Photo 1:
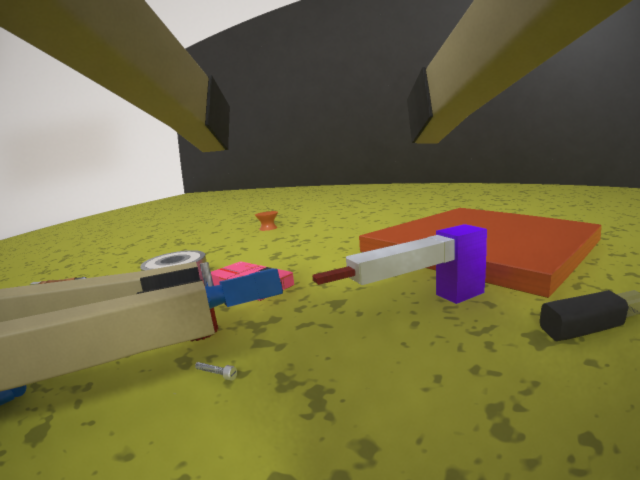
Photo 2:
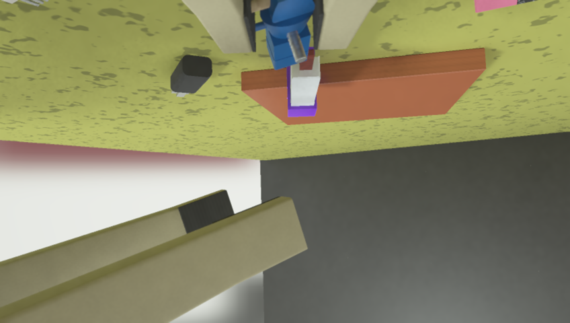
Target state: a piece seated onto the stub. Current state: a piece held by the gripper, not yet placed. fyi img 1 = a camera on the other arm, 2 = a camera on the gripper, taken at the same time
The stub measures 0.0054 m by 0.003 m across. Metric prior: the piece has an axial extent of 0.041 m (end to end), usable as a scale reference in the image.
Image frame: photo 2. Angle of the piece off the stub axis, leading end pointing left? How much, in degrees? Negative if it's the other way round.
1
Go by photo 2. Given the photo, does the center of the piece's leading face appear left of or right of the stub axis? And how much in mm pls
left, 7 mm
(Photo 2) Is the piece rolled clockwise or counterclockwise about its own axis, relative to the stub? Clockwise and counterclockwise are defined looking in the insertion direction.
counterclockwise
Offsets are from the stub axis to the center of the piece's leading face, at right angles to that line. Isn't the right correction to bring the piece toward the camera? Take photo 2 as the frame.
No
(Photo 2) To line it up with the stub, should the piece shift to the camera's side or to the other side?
the other side
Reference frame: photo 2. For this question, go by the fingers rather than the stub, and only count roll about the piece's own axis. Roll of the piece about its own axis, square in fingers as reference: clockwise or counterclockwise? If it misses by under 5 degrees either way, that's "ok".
counterclockwise
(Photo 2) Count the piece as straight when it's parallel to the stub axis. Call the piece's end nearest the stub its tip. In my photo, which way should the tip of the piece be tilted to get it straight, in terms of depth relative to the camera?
Away from the camera
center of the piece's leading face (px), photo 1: (276, 280)
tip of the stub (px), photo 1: (314, 279)
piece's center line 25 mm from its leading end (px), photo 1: (210, 296)
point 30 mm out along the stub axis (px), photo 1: (243, 296)
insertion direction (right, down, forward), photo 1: [0.91, -0.18, 0.38]
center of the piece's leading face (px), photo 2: (286, 53)
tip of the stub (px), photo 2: (307, 52)
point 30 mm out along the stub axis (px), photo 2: (311, 19)
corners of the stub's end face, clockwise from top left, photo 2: (301, 50), (313, 49), (313, 55), (301, 55)
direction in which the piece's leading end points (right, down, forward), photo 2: [-0.01, 0.11, 0.99]
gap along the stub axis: 18 mm
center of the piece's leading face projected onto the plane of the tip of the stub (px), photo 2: (287, 69)
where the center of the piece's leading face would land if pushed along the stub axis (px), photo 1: (321, 270)
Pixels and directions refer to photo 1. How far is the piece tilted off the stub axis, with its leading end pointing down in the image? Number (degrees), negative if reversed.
-1
